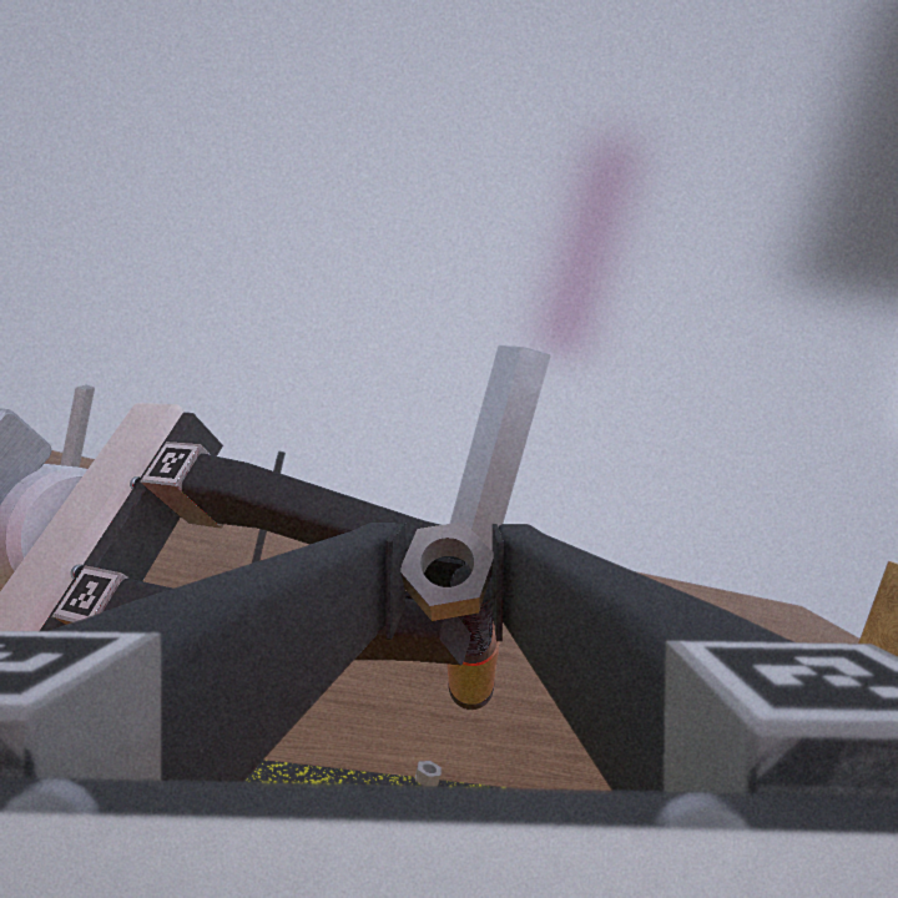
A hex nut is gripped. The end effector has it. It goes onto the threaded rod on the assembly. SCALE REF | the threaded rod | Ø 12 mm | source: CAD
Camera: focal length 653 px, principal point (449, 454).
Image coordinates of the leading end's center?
(448, 579)

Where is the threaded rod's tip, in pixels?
(473, 584)

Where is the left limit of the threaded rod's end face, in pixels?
(450, 585)

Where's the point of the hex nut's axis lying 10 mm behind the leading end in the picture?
(447, 562)

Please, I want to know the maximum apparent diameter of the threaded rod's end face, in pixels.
46 px

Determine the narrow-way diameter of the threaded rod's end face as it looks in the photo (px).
43 px

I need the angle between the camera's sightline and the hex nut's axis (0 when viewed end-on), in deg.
22°

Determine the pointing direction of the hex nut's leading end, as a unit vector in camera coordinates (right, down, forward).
[0.02, 0.55, 0.84]

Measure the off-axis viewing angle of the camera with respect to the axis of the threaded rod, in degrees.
22°

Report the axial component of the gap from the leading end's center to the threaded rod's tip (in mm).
4.8 mm

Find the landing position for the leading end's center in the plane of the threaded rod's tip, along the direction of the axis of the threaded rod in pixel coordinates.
(448, 586)

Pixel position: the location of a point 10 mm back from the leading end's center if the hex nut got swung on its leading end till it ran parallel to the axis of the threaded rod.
(447, 562)

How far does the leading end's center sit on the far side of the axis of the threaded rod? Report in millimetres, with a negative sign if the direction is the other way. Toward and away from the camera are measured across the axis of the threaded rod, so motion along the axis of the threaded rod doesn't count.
-0.4

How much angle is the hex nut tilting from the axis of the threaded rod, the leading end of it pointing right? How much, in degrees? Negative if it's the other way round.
0
